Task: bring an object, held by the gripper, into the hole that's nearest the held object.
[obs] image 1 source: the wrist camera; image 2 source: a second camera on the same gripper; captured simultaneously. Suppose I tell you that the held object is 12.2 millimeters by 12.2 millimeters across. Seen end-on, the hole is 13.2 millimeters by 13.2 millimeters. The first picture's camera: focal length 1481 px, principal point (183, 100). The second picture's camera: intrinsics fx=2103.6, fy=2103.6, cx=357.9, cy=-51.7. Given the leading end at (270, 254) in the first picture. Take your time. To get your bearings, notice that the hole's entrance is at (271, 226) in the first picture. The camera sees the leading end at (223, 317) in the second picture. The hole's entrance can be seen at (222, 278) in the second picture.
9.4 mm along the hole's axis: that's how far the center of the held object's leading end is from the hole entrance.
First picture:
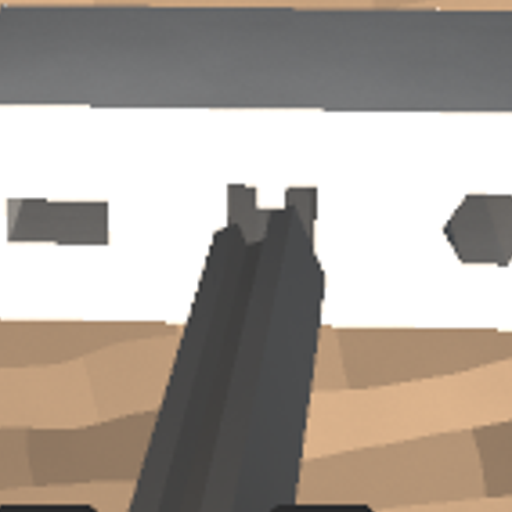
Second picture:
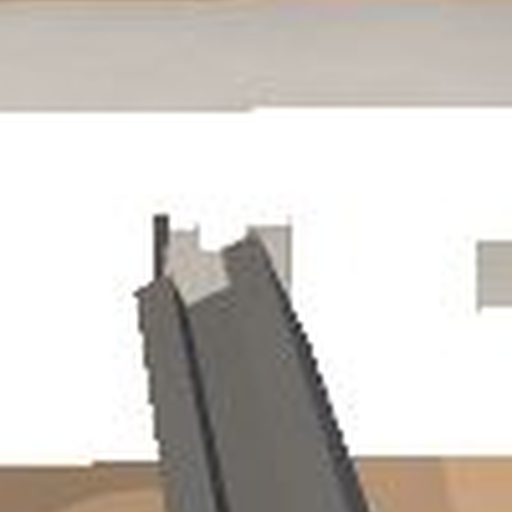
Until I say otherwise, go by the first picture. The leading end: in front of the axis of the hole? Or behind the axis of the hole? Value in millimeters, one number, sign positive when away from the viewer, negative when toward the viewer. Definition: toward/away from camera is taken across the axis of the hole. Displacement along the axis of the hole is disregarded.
0

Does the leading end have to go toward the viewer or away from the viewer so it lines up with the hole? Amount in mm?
0 mm

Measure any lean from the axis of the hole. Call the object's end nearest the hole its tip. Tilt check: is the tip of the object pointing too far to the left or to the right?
right

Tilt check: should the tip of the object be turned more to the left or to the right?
left

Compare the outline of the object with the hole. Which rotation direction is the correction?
Clockwise

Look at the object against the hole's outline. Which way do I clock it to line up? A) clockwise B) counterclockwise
A

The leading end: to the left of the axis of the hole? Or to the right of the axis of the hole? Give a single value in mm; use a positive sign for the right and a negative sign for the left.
0
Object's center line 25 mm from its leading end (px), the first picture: (250, 344)
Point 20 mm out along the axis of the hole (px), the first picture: (272, 291)
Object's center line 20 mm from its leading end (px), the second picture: (245, 407)
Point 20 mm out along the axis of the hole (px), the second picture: (218, 361)
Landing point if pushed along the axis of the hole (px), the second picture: (224, 280)
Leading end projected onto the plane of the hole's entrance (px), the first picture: (270, 224)

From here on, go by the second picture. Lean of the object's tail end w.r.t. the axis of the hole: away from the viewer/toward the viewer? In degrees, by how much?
0°
